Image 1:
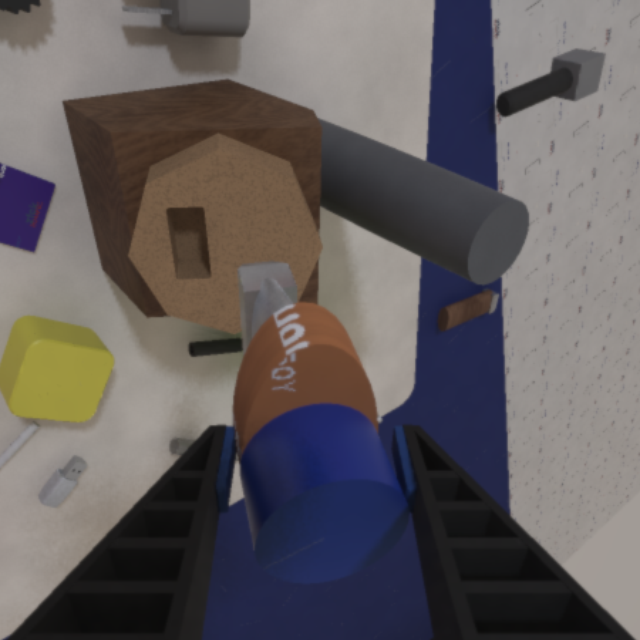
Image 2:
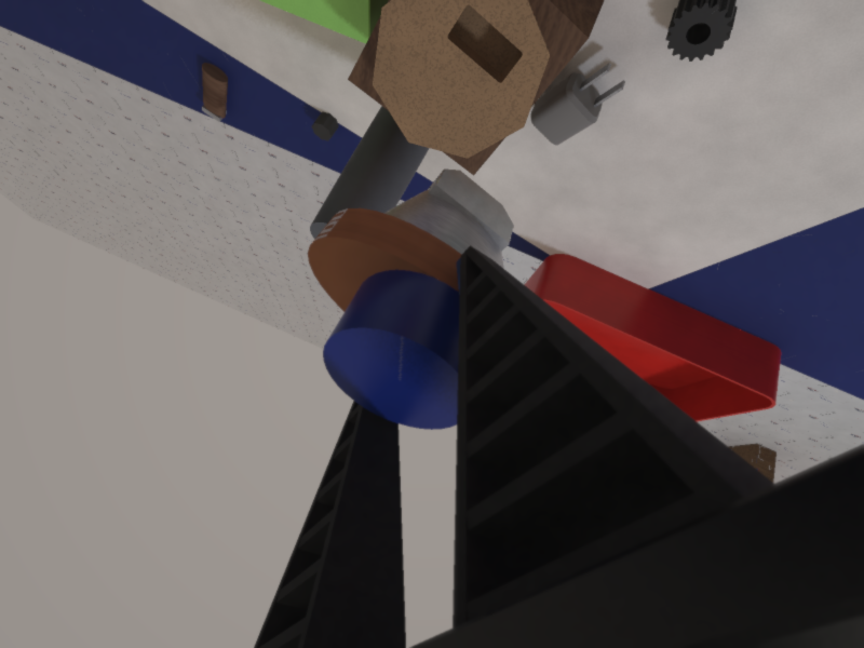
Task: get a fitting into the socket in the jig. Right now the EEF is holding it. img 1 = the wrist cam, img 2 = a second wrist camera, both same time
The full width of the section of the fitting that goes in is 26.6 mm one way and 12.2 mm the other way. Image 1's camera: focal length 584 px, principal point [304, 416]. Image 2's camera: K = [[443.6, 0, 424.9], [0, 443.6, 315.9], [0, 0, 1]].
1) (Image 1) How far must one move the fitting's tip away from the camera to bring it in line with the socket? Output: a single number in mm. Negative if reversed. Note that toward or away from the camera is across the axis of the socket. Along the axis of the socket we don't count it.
19.6
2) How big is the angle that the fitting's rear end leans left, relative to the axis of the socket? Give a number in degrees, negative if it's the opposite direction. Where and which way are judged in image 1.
-7
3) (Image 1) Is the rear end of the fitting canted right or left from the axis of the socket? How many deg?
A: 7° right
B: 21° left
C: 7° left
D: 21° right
A
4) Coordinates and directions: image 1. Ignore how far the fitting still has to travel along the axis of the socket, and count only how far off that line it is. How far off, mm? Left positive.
-20.9 mm
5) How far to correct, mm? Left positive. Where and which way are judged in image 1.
20.9 mm
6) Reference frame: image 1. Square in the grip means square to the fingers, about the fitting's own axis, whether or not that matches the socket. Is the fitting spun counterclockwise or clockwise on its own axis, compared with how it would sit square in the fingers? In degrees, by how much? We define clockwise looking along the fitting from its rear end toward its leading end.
Clockwise, 1°
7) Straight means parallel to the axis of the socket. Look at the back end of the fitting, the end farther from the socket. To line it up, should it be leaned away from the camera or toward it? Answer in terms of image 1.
Toward it
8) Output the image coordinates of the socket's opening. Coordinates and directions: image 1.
[189, 244]
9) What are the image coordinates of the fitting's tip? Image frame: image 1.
[258, 292]
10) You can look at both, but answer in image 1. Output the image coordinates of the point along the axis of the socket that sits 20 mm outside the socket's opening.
[187, 269]
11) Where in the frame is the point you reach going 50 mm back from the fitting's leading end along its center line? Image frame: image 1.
[300, 429]
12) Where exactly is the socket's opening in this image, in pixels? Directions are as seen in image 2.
[485, 45]
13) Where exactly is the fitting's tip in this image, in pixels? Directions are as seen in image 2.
[473, 196]
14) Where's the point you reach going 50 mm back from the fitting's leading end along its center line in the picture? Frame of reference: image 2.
[431, 298]
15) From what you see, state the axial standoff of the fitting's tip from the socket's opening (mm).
71.1 mm
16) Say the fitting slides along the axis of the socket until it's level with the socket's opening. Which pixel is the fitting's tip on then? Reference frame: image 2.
[482, 121]
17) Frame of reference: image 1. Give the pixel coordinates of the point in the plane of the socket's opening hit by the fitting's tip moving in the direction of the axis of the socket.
[248, 194]
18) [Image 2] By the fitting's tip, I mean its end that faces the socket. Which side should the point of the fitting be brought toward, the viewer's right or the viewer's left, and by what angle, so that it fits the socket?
The viewer's left, 8°
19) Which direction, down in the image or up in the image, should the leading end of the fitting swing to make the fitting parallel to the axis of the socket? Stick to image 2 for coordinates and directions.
Down
